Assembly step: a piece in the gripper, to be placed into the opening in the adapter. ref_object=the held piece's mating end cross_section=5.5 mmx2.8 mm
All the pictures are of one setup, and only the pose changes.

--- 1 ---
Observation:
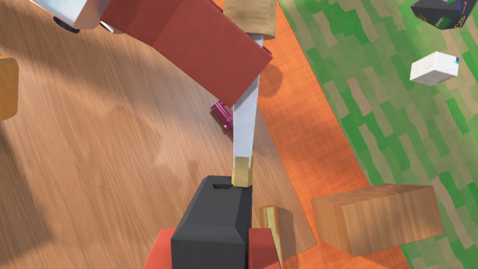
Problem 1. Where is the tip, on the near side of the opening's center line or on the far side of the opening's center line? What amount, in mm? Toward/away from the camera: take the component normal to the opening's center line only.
0.3 mm to the near side
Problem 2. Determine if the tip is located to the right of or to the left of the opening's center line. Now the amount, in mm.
5.0 mm right
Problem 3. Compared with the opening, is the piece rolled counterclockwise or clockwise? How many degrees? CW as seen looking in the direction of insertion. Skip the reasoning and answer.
1° clockwise
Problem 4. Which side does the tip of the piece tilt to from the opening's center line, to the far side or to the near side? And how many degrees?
9° to the near side
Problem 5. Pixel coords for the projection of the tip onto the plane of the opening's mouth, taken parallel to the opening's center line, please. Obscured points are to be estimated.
[241, 187]
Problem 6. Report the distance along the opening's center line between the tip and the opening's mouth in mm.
0.4 mm

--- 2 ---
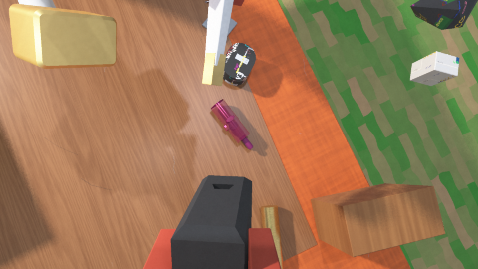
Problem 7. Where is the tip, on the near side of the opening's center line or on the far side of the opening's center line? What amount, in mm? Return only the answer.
5.2 mm to the far side
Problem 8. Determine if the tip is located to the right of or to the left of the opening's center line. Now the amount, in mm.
2.8 mm left
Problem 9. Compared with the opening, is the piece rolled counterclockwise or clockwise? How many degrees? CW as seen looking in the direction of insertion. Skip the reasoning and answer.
39° clockwise
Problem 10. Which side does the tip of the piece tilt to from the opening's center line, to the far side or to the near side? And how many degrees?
6° to the near side
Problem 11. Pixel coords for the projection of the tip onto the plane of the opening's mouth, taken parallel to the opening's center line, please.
[211, 179]
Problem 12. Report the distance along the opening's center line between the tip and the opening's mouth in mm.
26.0 mm

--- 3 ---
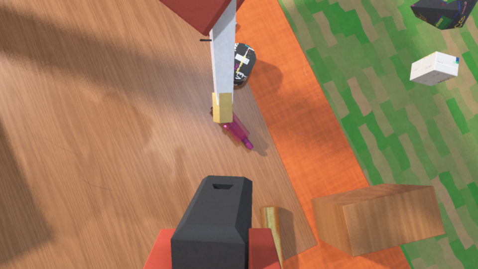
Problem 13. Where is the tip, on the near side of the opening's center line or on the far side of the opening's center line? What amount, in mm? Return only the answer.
5.6 mm to the far side
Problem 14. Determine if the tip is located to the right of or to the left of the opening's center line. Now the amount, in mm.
0.7 mm right
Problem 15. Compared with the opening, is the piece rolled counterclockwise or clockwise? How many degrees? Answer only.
25° counterclockwise
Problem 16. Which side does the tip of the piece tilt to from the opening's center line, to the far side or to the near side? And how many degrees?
2° to the near side
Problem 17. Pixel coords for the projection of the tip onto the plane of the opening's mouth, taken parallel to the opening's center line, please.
[224, 178]
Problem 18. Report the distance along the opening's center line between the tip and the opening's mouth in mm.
16.1 mm

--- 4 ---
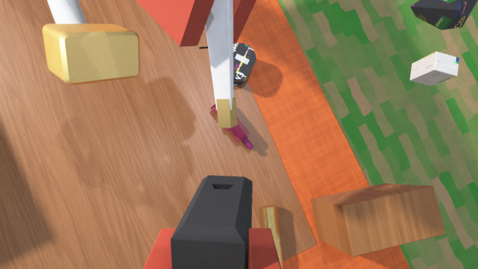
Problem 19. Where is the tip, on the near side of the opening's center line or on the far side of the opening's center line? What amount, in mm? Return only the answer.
6.7 mm to the far side
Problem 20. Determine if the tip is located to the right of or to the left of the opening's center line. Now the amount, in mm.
1.1 mm right
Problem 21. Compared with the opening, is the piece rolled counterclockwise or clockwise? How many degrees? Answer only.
11° clockwise
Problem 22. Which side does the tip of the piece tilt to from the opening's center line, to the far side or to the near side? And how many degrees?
2° to the far side
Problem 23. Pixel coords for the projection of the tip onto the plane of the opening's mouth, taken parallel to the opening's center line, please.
[226, 176]
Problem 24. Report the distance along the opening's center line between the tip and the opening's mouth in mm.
14.6 mm
